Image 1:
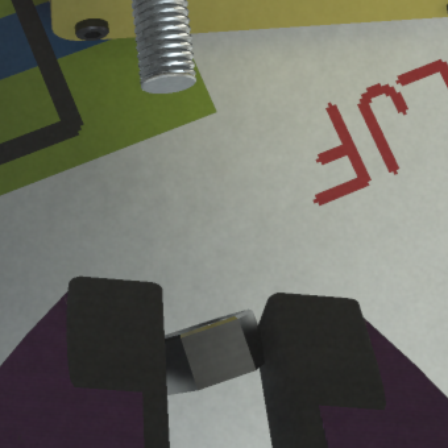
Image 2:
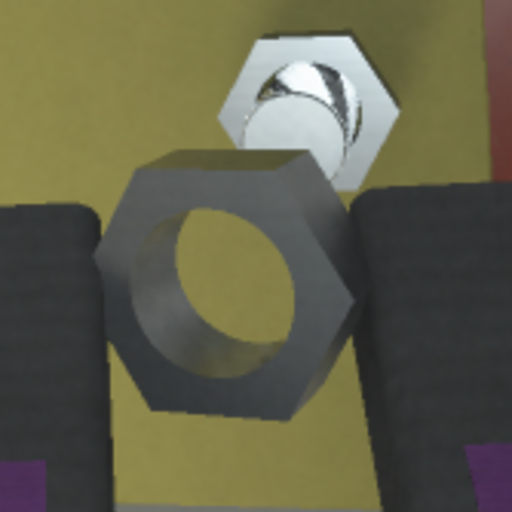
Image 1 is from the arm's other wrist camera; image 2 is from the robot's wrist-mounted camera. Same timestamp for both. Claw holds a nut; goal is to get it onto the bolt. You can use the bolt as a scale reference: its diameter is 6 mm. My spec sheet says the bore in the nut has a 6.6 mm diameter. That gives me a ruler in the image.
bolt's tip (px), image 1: (168, 85)
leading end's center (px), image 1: (198, 325)
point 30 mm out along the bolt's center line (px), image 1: (201, 381)
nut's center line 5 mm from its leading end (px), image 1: (215, 376)
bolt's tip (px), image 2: (293, 144)
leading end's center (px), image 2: (252, 263)
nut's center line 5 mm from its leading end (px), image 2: (211, 293)
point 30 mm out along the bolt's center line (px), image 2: (238, 261)
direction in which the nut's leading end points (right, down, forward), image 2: [0.45, -0.09, 0.89]
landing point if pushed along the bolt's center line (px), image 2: (293, 166)
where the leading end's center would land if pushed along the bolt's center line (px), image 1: (171, 81)
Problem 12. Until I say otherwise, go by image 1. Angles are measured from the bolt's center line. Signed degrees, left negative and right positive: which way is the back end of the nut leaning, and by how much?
+13°
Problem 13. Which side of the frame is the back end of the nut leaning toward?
Right
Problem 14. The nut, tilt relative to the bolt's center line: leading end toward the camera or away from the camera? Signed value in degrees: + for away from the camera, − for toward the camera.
-2
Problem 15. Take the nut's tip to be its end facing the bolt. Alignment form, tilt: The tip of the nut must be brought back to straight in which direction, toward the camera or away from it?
The tip must be brought back 2° away from the camera.
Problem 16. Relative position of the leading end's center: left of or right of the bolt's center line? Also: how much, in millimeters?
right, 0.3 mm
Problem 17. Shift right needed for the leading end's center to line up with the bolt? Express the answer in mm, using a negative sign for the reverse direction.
-0.3
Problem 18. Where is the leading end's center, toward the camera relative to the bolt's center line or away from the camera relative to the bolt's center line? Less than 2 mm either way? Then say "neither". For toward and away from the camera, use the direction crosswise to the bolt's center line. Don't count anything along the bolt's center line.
neither
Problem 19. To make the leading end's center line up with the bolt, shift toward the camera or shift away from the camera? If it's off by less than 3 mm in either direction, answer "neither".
neither
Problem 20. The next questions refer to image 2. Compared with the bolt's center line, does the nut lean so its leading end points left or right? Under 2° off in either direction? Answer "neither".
right
